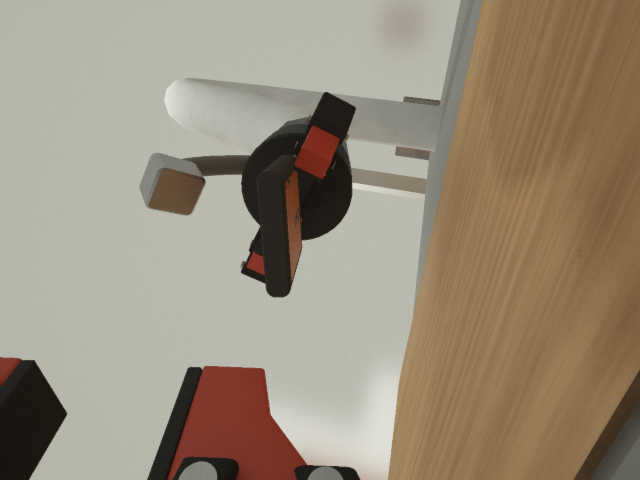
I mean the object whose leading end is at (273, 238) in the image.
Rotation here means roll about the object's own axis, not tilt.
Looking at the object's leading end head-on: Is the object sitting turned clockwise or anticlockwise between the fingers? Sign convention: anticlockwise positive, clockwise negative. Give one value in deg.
28
